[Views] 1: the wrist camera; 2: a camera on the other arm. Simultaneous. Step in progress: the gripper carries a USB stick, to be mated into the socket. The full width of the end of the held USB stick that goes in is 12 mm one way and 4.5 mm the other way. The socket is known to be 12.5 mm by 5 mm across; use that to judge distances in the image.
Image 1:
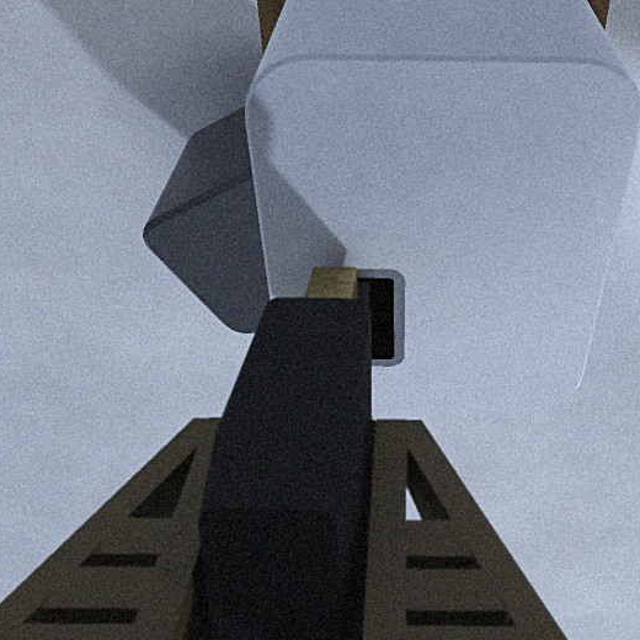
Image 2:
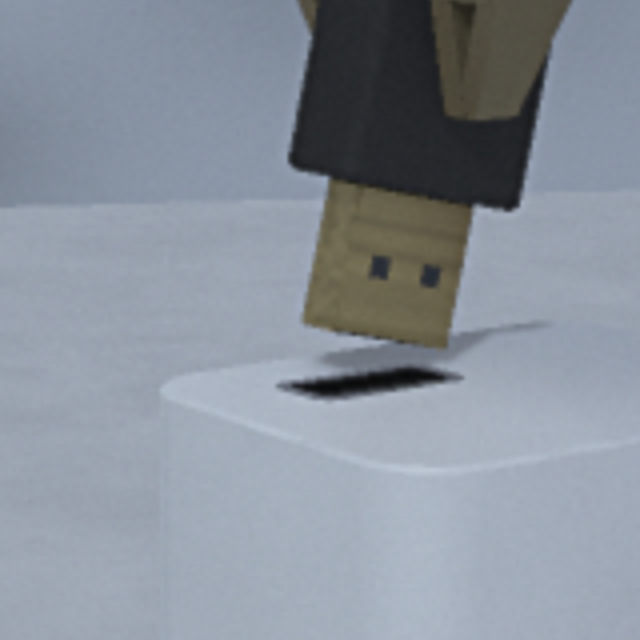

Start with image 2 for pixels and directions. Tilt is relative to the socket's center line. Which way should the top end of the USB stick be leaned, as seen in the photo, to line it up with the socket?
Left

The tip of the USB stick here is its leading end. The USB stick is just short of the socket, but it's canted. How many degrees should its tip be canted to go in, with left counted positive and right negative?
-10°

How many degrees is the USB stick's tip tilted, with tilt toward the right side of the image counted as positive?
-10°

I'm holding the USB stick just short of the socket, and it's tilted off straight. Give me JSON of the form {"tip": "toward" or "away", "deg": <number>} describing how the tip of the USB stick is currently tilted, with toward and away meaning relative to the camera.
{"tip": "toward", "deg": 9}

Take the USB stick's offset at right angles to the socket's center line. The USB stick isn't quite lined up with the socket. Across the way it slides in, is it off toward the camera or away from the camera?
away

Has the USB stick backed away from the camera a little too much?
Yes

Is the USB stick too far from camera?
Yes
